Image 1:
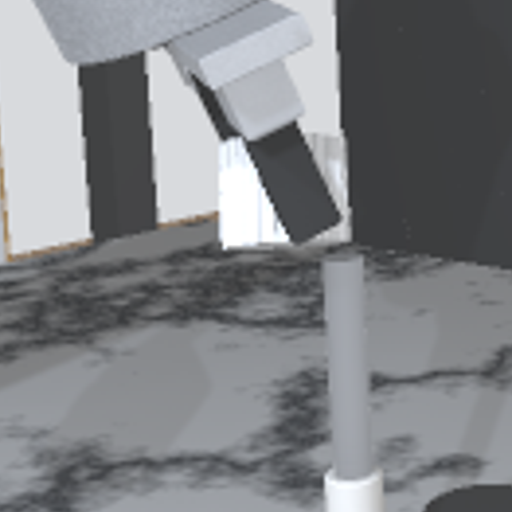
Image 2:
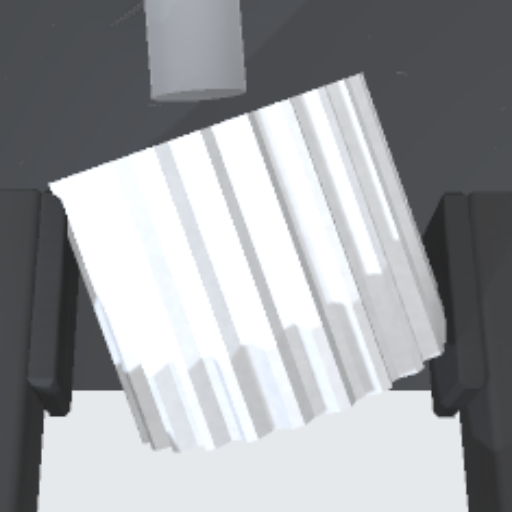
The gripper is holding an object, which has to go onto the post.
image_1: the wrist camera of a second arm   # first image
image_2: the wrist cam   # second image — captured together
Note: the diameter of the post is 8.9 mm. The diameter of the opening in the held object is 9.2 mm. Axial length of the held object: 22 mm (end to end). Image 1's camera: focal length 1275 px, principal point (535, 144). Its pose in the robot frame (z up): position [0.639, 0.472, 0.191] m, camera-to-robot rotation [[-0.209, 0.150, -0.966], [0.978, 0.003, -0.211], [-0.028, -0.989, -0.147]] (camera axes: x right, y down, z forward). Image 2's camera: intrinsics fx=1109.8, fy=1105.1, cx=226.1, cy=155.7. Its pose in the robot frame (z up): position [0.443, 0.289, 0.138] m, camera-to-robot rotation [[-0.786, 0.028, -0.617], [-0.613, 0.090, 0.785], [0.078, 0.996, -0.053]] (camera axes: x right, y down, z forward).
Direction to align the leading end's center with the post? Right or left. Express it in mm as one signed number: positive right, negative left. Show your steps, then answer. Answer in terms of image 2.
Leading end at (205, 128), post at (199, 95)
Gap along the axis ≈ 4.1 mm
Pushed straight on, it lands at (201, 79)
Its miss has a component of 3.9 px right
Scale that way ≈ 11.32 px/mm
Offset = 3.9 / 11.32 = 0.3 mm
=> -0.3

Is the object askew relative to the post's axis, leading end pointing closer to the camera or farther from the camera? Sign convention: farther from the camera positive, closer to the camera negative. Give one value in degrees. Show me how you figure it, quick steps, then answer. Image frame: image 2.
If it were straight, the object would be seen about 85° from end-on
It's seen about 90° from end-on
Its tail end leans 90 - 85 = 5° farther from the camera, so its leading end points closer to the camera
=> -5

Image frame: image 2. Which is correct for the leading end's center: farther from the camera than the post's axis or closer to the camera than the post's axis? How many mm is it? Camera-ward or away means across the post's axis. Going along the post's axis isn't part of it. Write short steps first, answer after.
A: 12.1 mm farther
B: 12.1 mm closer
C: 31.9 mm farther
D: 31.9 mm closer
Image 2: leading end at (205, 128), post at (199, 95)
Image 1: leading end at (287, 244), post at (342, 257)
Let g be the gap along the axis, d the offset away from image 2's camera, and s the offset to the right in image 2
s ≈ 0.3 mm
In image 2 it looks 2.8 mm out along the axis: 0.99 g + 0.11 d = 2.8
In image 1 it looks -11.7 mm across the axis (right is positive): 0.96 d - 0.27 s = -11.7
Solving: g = 4.2 mm, d = -12.1 mm
=> B
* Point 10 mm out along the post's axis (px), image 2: (207, 201)
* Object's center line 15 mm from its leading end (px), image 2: (266, 297)
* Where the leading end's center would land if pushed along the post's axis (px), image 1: (288, 263)

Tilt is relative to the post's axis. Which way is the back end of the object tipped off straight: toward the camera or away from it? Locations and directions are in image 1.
The back end is tipped away from the camera.
